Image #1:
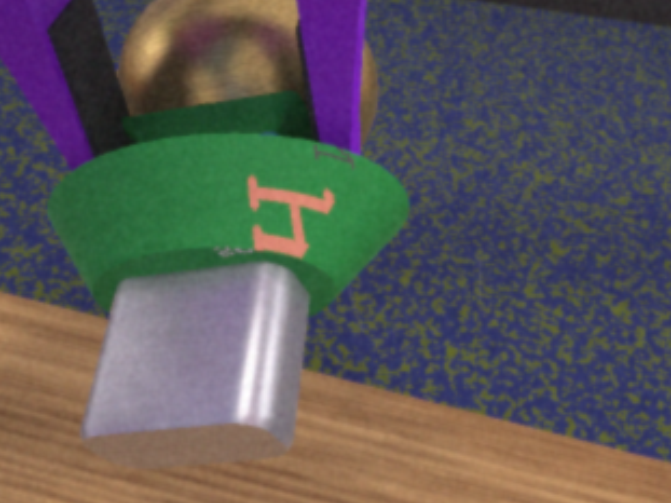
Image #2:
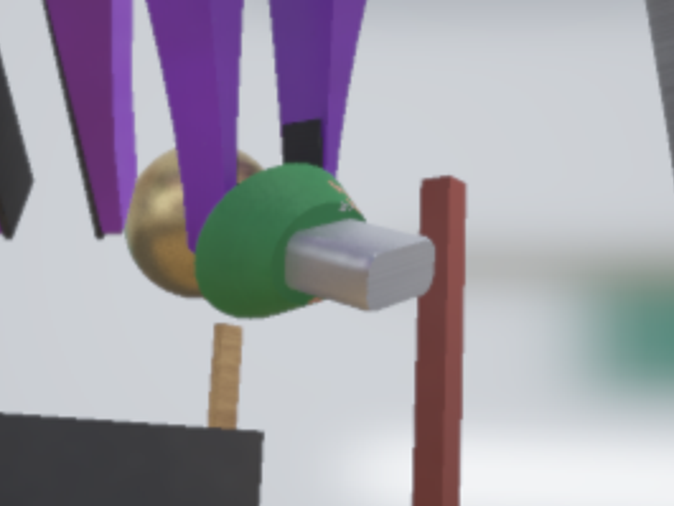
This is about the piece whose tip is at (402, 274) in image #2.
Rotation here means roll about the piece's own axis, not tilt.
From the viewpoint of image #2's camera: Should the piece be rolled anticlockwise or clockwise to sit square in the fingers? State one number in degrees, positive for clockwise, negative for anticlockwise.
12

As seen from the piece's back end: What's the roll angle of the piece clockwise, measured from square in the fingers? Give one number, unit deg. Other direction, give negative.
12

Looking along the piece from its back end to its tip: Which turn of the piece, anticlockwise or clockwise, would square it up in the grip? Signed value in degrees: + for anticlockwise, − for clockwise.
12
